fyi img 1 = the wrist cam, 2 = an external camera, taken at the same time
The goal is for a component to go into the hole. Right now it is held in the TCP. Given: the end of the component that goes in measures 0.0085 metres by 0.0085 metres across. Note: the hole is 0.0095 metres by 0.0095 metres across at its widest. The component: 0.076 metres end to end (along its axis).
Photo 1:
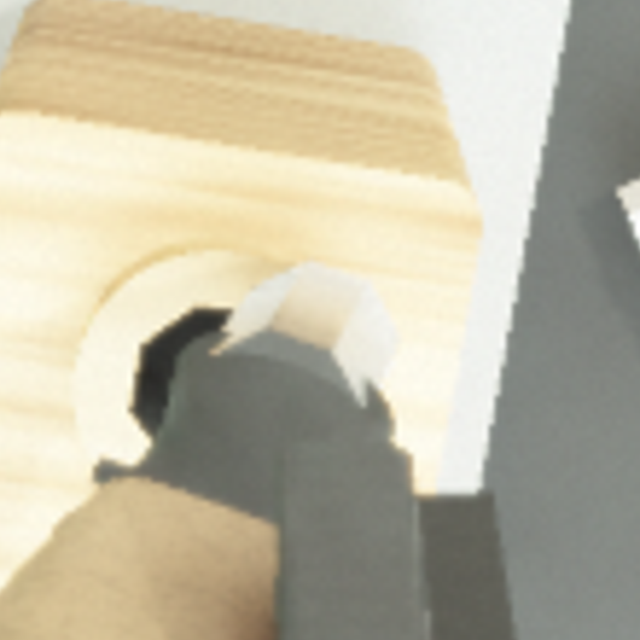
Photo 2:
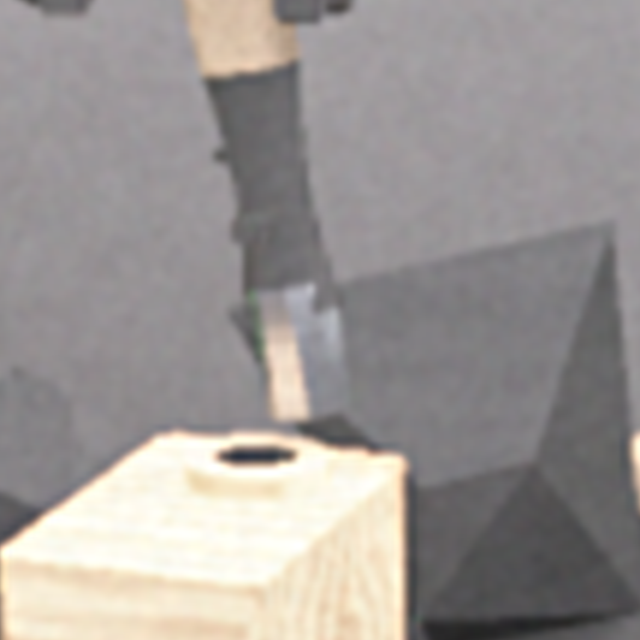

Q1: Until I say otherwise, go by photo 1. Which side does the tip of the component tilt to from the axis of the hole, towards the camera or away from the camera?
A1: away
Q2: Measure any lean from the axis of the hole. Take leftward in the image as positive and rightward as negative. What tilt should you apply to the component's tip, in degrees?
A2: 11°
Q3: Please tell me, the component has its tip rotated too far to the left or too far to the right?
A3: Too far to the right.
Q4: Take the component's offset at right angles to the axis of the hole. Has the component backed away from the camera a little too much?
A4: No
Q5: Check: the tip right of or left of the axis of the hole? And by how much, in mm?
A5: 5.6 mm right
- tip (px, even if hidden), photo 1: [318, 340]
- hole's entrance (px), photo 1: [218, 391]
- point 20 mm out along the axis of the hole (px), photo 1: [214, 528]
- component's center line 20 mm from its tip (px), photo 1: [251, 458]
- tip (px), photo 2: [312, 411]
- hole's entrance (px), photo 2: [255, 456]
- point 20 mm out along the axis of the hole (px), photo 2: [254, 269]
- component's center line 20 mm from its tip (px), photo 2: [278, 224]
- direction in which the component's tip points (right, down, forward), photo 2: [0.17, 0.89, 0.42]
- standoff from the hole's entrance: 4.0 mm
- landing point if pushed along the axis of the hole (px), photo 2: [312, 448]
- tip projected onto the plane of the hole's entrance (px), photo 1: [316, 317]
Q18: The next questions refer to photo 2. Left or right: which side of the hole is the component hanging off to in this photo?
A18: right
